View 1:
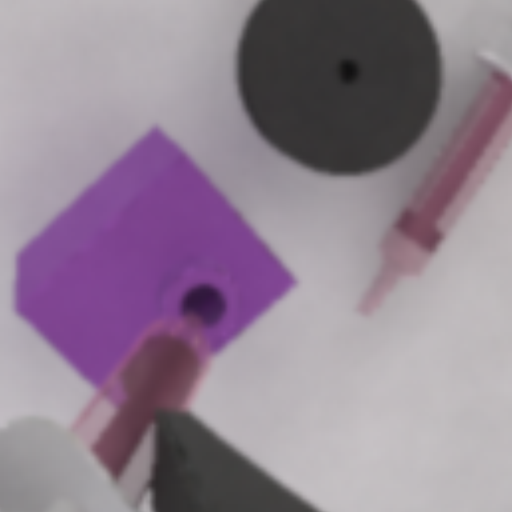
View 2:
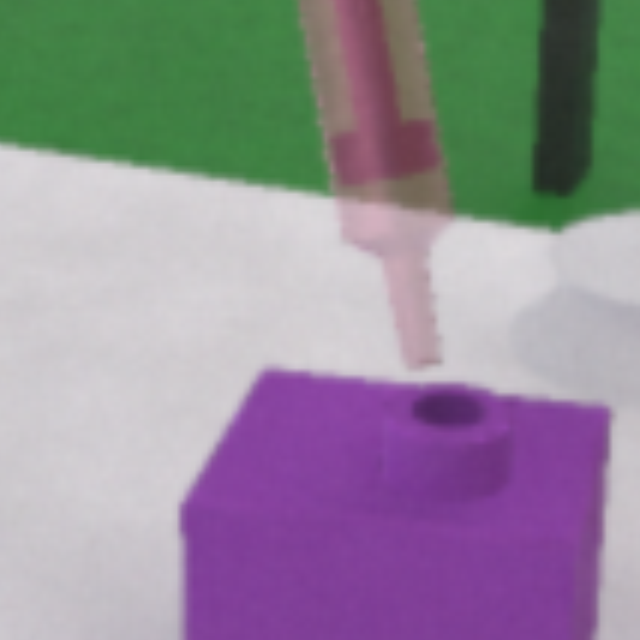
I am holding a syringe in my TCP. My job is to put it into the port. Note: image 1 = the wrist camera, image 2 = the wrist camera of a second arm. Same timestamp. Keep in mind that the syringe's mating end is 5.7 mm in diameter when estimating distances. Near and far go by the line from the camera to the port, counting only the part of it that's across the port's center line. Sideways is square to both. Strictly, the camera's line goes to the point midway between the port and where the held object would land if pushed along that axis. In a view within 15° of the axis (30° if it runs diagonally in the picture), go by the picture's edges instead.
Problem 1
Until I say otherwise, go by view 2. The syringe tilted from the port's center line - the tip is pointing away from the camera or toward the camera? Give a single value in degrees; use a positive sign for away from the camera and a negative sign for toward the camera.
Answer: -18
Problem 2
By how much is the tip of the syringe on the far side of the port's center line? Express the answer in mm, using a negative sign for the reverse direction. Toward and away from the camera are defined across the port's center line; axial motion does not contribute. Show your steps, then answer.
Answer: View 2: tip at (423,364), port at (449,410)
View 1: tip at (192,325), port at (202,306)
Let g be the gap along the axis, d the offset away from view 2's camera, and s the offset to the right in view 2
s ≈ -3.3 mm
In view 2 it looks 5.4 mm out along the axis: 0.89 g + 0.45 d = 5.4
In view 1 it looks 2.2 mm out along the axis: 0.37 g - 0.86 d - 0.35 s = 2.2
Solving: g = 5.5 mm, d = 1.1 mm
=> 1.1
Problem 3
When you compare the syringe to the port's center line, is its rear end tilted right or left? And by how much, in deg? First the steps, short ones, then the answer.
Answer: Tip at (423,364)
30 mm back along its center line: (379,122)
If it were straight, that would be at (430,133)
The difference has a component of 53.5 px left
At about 8.43 px/mm, that's 53.5 / 8.43 = 6.3 mm
Its rear end leans asin(6.3 / 30) = 12° that way, so its tip points right
=> Left, 12°
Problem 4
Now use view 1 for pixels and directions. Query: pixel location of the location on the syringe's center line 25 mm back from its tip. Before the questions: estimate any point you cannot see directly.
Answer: (163,372)
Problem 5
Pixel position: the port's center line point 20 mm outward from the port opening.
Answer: (222,342)
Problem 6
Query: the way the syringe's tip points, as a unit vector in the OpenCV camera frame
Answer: [0.35, -0.33, 0.88]
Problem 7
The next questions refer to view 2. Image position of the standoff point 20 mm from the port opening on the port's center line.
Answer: (454,260)
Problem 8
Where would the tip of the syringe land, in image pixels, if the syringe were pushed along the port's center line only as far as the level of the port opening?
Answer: (421,405)
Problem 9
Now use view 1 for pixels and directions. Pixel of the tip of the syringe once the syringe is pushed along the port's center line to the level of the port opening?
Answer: (188,316)
